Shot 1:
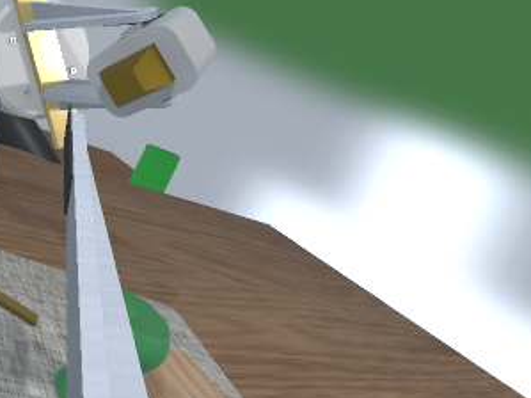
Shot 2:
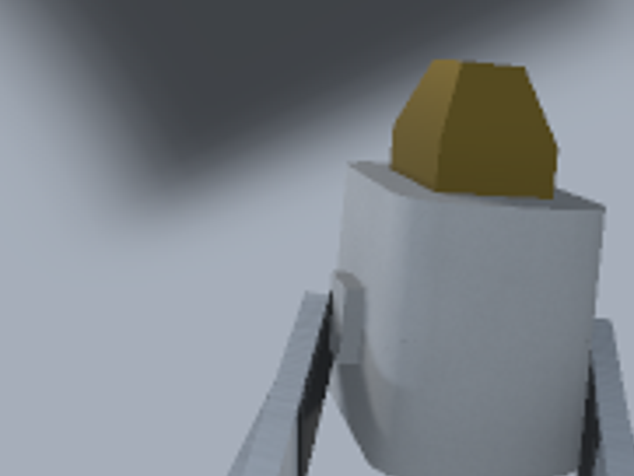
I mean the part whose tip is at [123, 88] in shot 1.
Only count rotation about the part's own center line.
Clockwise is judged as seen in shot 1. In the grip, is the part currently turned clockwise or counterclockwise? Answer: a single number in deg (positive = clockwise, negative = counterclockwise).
-18
